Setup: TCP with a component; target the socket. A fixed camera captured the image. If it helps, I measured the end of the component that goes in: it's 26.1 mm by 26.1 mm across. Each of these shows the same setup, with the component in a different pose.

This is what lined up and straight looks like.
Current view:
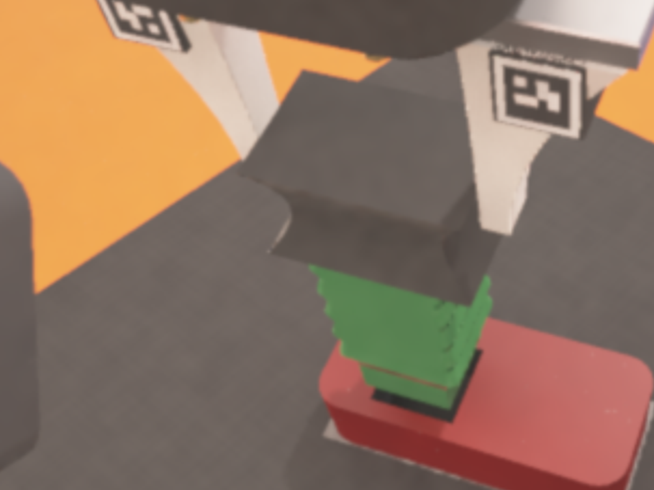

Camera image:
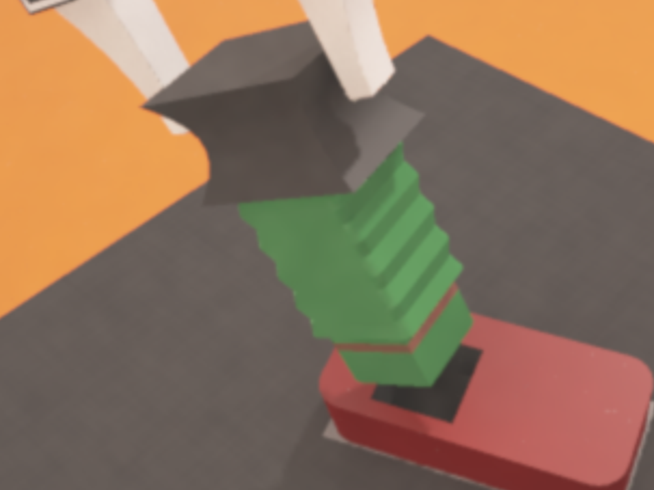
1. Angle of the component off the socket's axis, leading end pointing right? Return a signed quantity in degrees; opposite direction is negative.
+13.2

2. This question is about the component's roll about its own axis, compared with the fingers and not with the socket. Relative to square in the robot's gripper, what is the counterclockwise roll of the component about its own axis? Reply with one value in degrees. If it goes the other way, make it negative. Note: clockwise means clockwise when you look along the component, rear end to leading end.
-3.4

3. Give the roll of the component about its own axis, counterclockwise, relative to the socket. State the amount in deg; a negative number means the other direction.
-3.4

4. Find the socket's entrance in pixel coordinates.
(427, 374)

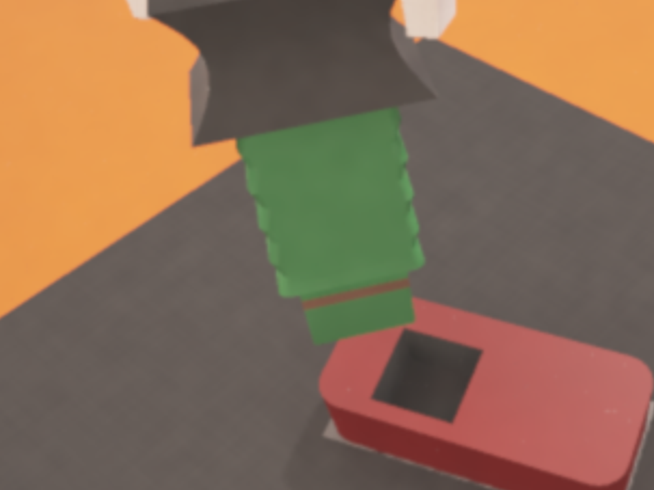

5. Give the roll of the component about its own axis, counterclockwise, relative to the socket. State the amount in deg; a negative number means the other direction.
+34.7

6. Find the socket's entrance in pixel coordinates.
(427, 374)

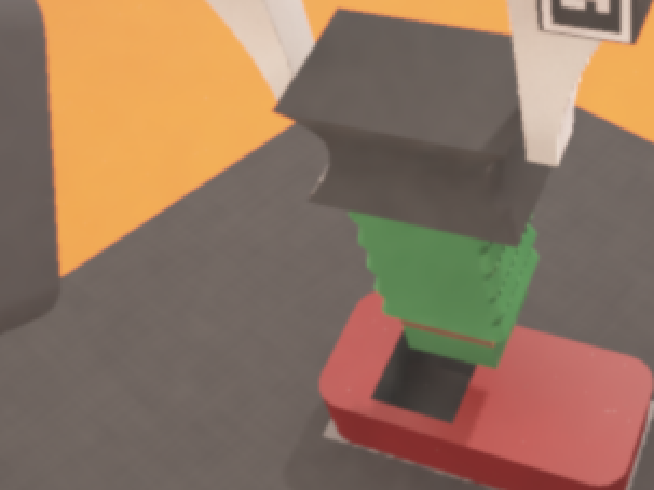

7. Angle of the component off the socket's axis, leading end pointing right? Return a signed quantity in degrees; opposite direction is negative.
+2.5

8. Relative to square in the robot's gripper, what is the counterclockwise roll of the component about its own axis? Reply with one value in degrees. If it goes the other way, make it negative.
0.0

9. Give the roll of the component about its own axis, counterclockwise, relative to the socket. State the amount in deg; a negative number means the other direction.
0.0

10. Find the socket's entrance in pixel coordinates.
(427, 374)

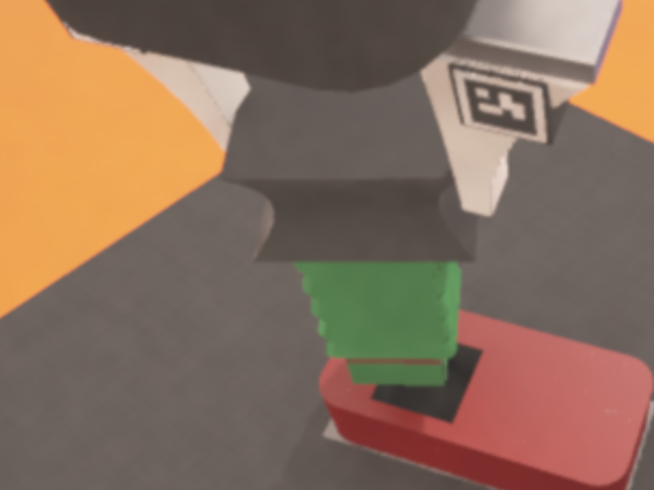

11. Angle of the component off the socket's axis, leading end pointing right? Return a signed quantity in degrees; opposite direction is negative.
-0.6

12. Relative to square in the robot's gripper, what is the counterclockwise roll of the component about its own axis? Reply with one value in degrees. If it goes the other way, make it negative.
+17.7

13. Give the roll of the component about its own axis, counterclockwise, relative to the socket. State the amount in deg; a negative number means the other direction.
+17.7

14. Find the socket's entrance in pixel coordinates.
(427, 374)

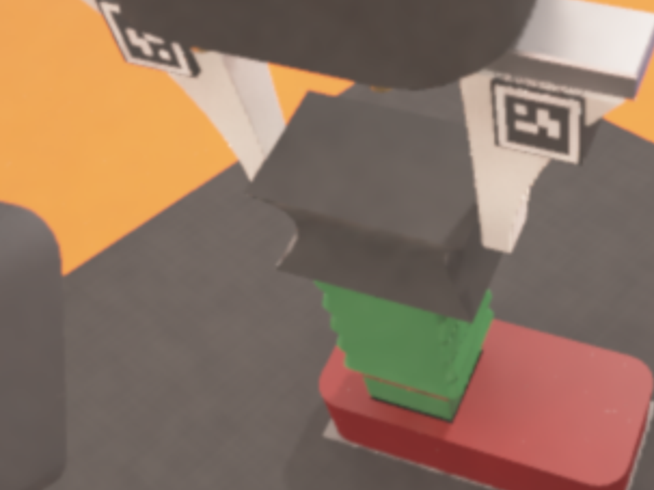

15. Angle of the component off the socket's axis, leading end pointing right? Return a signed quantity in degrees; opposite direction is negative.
0.0

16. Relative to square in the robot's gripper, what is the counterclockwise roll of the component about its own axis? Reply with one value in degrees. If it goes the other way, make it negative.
0.0

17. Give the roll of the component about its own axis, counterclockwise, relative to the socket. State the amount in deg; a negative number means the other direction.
0.0

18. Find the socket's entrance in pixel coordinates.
(427, 374)
